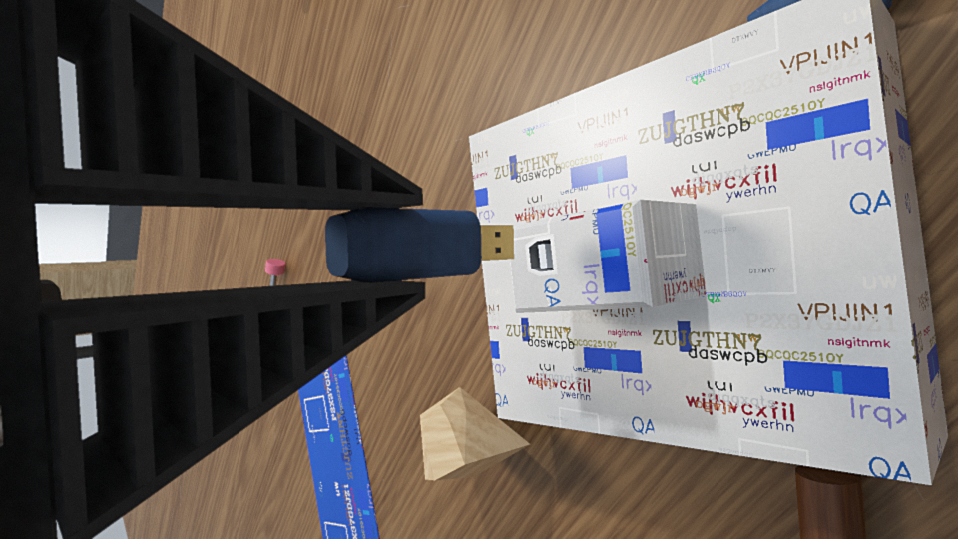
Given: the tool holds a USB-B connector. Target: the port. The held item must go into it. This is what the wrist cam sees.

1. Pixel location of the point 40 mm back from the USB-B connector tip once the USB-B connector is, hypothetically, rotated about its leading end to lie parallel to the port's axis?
(356, 245)
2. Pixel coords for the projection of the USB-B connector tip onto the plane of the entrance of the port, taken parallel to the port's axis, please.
(550, 240)
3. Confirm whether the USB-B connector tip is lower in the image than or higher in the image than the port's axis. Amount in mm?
higher, 3.9 mm
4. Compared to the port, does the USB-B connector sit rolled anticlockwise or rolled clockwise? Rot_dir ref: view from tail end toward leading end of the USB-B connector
clockwise
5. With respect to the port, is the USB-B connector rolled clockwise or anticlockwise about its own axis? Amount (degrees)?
clockwise, 6.5°
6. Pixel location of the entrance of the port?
(540, 256)
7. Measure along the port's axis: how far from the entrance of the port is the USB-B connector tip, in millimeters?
18.2 mm
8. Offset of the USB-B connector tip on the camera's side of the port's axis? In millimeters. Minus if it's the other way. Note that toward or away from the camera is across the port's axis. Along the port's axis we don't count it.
3.5
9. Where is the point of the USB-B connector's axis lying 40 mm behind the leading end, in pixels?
(356, 245)
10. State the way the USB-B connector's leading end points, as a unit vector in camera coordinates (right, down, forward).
[0.72, -0.05, 0.69]
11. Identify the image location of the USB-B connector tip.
(503, 242)
